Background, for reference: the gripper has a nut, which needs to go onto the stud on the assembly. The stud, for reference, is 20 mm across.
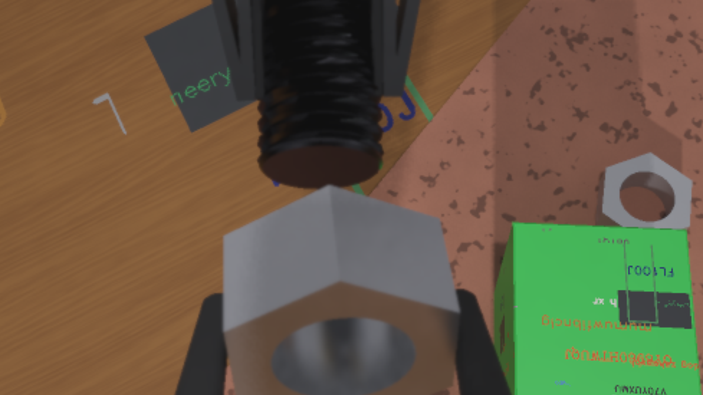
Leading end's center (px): (333, 264)
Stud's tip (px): (320, 168)
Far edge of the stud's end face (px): (321, 189)
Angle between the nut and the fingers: 12.1°
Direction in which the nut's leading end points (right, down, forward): [-0.05, -0.67, 0.74]
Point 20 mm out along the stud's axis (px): (323, 296)
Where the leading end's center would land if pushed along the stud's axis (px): (331, 182)
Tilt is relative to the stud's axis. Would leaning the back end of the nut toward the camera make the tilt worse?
Yes
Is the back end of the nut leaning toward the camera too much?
Yes
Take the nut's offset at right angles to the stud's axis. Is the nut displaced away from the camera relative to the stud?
Yes
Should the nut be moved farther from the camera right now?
No
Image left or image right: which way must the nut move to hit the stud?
Image left
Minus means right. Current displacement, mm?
-1.6 mm
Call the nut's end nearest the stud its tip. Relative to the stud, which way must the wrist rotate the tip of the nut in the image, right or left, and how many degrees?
Right, 3.7 degrees
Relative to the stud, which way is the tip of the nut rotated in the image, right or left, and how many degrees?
Left, 3.7 degrees
